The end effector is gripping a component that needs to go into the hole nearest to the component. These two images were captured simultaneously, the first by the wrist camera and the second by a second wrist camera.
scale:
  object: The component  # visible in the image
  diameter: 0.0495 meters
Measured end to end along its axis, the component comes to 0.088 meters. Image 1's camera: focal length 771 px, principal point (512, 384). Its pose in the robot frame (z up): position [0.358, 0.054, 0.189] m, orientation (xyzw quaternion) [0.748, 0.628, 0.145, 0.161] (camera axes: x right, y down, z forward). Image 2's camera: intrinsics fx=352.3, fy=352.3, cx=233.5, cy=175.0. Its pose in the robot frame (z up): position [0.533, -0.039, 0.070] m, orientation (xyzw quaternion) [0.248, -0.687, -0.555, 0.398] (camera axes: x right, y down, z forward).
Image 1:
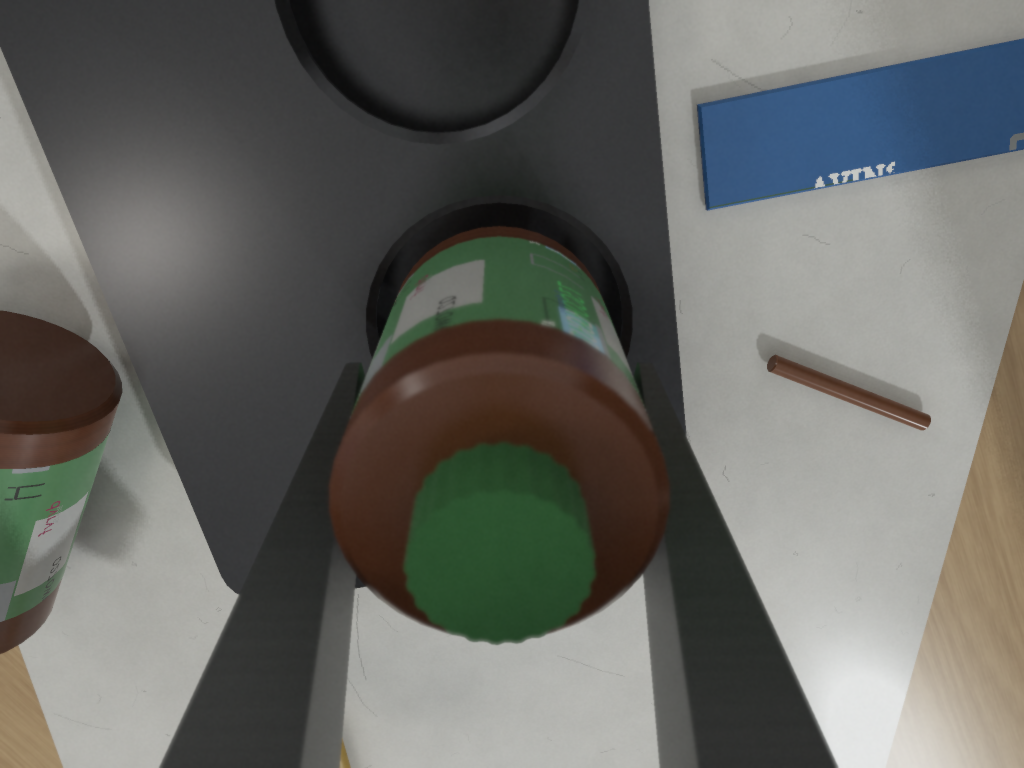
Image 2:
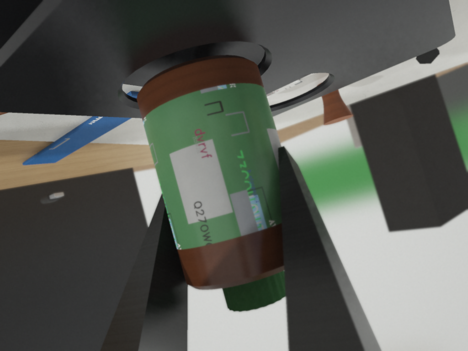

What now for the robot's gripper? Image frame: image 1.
It's lined up and straight, so guide it straight in.
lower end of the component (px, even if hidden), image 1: (499, 329)
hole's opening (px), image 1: (499, 329)
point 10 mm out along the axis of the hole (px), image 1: (499, 346)
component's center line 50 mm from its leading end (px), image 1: (499, 432)
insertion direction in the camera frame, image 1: [-0.01, -0.42, 0.91]
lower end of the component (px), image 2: (197, 82)
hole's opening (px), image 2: (197, 81)
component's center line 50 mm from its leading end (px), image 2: (231, 203)
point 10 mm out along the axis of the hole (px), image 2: (203, 105)
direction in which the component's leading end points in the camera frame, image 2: [-0.27, -0.96, 0.06]
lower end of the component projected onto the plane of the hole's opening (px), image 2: (197, 81)
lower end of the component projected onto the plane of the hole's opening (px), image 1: (499, 329)

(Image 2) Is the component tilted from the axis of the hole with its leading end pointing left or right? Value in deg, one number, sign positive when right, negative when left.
0

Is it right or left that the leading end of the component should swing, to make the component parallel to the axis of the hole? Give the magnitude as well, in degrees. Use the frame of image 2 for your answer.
0°
